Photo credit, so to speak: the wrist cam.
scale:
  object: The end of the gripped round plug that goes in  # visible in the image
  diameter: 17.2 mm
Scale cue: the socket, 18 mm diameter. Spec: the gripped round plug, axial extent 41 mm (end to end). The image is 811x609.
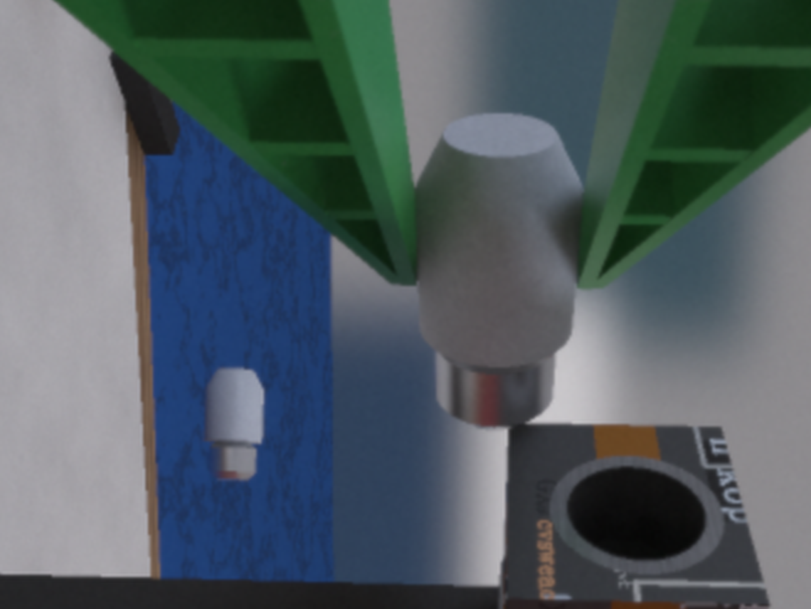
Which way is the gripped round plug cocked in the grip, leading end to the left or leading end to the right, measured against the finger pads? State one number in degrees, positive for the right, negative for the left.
0
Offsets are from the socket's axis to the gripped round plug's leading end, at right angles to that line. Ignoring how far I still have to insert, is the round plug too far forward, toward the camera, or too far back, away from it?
It's too far back.
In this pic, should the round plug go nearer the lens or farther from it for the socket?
Nearer
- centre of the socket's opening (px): (636, 511)
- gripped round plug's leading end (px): (494, 405)
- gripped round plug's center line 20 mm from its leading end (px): (496, 285)
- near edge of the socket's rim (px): (636, 561)
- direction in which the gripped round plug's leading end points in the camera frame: [-0.01, 0.77, 0.64]
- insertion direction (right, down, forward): [-0.01, 0.77, 0.64]
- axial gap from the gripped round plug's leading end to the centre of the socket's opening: 0.2 mm
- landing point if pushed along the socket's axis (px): (494, 405)
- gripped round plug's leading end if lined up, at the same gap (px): (636, 510)
